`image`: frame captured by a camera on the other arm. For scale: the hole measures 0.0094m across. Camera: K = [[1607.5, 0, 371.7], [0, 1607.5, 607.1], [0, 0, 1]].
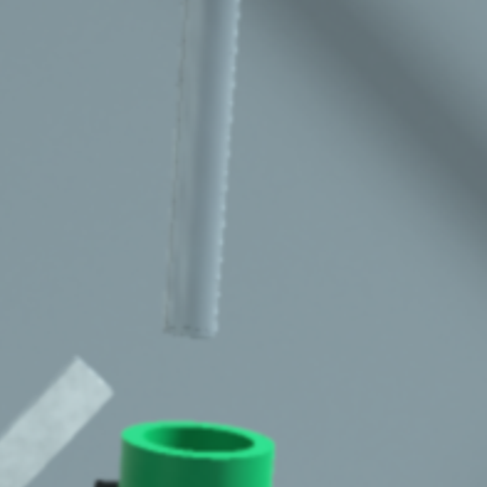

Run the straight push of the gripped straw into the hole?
Yes. It's lined up and straight, so slide it straight in.
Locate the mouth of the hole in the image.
(198, 439)
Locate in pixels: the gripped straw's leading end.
(189, 332)
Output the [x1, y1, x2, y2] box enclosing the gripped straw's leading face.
[162, 327, 215, 337]
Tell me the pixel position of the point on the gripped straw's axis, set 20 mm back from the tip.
(206, 74)
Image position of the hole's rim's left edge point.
(142, 434)
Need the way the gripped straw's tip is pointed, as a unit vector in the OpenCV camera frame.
[-0.10, 0.94, 0.32]
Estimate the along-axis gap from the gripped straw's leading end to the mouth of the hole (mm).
8.9 mm
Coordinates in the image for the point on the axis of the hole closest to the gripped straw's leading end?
(205, 332)
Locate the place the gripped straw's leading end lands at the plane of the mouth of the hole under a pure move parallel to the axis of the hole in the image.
(182, 439)
